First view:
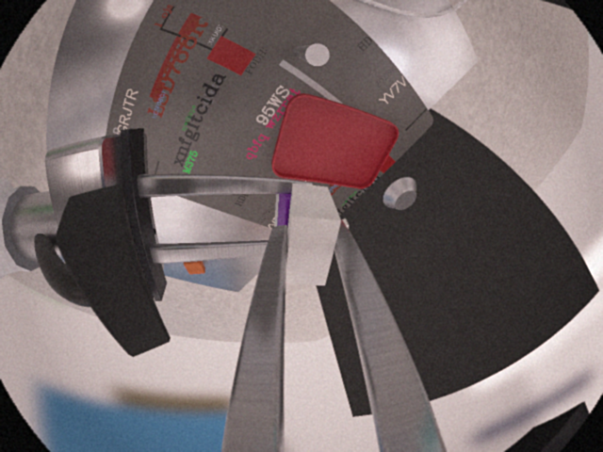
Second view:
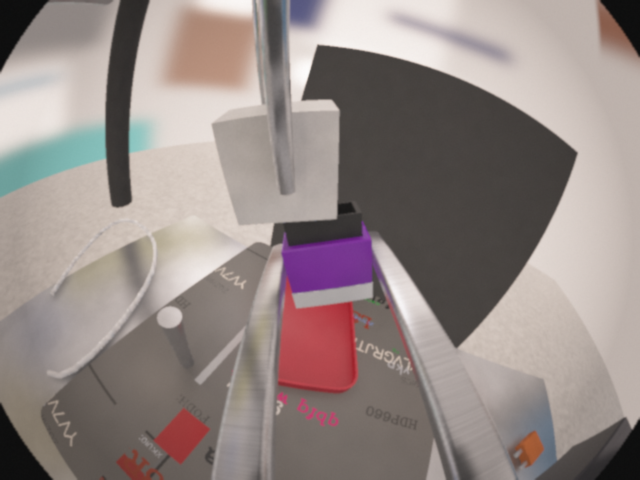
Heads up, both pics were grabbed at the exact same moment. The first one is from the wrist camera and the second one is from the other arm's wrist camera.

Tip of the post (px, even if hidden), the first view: [302, 230]
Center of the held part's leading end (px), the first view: [306, 214]
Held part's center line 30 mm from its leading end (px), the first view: [309, 249]
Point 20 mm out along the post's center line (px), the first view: [314, 249]
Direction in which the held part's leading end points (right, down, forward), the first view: [-0.05, -0.50, 0.87]
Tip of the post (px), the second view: [321, 211]
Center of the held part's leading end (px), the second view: [287, 207]
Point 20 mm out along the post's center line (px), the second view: [313, 154]
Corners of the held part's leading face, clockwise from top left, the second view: [247, 197], [331, 191], [336, 219], [238, 226]
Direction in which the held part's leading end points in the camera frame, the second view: [0.01, 0.72, 0.69]
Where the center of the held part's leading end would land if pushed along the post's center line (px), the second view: [289, 216]
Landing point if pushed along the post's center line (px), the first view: [304, 211]

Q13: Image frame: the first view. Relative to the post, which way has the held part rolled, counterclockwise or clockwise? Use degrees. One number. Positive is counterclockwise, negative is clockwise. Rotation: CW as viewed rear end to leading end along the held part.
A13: -0.1

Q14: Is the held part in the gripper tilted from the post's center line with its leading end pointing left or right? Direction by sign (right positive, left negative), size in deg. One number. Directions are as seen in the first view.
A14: 14.6

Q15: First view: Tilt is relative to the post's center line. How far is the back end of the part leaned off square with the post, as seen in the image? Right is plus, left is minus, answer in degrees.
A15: -14.6°

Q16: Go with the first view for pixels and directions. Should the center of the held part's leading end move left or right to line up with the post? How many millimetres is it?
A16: Left, 0.8 mm

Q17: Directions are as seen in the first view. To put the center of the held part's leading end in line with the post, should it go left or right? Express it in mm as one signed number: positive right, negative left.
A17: -0.8

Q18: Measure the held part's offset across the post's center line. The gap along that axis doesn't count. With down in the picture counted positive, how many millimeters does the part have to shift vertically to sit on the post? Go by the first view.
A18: 11.1 mm

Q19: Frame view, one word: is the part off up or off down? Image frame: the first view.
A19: up

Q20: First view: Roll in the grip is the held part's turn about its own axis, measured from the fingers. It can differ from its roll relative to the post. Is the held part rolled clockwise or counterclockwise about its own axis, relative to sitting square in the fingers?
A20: Clockwise

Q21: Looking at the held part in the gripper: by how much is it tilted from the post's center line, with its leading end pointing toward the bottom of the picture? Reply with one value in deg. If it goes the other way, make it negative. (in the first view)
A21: -3.8

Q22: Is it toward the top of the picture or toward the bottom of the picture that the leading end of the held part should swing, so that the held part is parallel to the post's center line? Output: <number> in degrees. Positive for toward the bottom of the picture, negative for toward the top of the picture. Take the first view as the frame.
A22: 3.8

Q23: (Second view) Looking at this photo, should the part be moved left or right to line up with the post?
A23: It should be moved right.

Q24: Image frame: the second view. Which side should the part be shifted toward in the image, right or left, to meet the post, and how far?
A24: Right, 11.2 mm
